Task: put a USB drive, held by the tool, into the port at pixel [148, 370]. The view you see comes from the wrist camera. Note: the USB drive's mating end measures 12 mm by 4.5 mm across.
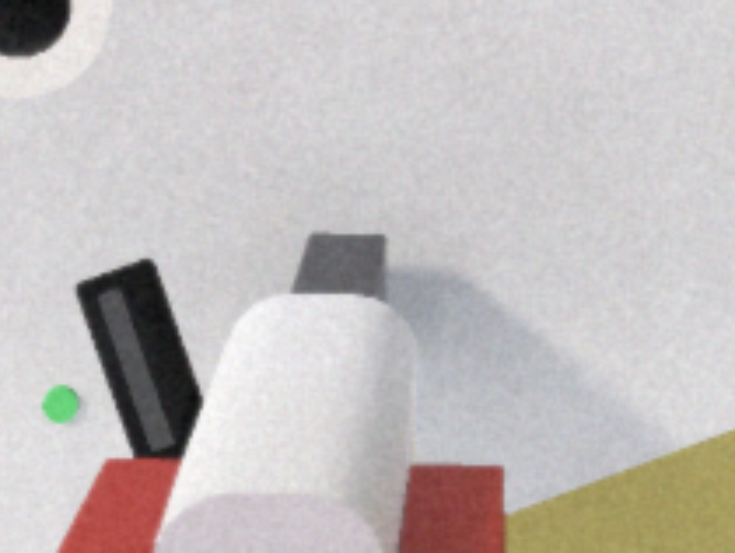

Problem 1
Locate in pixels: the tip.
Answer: (345, 338)

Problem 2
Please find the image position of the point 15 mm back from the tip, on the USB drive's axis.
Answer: (314, 471)

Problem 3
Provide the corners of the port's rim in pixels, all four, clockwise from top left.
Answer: (72, 284), (152, 255), (223, 456), (143, 486)

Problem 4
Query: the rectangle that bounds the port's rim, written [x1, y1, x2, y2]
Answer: [72, 255, 223, 486]

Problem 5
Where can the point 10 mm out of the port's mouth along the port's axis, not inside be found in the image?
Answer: (116, 453)

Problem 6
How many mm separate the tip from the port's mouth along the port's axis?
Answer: 2.8 mm

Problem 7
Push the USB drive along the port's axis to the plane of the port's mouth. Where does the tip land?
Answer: (348, 318)

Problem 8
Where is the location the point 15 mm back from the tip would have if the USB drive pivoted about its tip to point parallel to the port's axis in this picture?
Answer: (325, 467)

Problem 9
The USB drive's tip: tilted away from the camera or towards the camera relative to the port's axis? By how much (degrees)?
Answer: 1° towards

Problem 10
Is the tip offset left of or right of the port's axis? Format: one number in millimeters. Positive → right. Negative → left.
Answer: 10.4

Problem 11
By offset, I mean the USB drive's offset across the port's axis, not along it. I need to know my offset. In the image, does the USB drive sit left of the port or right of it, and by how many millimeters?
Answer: Right of it, 10.4 mm

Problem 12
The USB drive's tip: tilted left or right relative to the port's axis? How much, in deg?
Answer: 2° right

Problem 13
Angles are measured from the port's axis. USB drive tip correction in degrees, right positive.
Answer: -2

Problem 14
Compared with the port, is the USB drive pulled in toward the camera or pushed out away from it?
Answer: Pulled in

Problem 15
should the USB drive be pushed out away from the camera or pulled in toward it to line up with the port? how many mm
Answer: pushed out away from the camera, 5.7 mm

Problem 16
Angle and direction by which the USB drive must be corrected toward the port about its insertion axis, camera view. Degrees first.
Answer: 21° counterclockwise

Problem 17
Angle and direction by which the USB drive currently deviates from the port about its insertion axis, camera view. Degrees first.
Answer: 21° clockwise
